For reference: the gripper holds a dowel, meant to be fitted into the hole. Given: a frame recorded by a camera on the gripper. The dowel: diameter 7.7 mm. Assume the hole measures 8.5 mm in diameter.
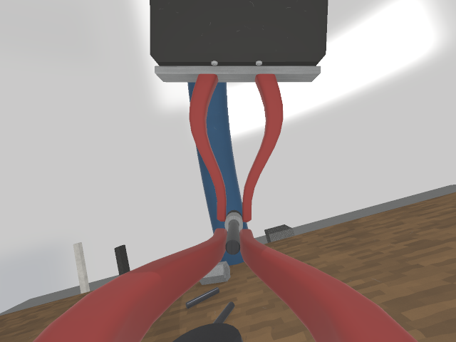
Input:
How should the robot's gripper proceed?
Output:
It's lined up and straight, so guide it straight in.
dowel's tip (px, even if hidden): (233, 227)
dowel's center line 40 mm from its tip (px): (232, 243)
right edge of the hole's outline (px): (239, 225)

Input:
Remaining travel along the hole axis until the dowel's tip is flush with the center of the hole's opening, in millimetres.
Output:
Hard to tell when looking along the axis: probably 3 to 21 mm. A side view would help.
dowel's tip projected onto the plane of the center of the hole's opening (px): (233, 225)
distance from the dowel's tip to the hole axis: 0.3 mm
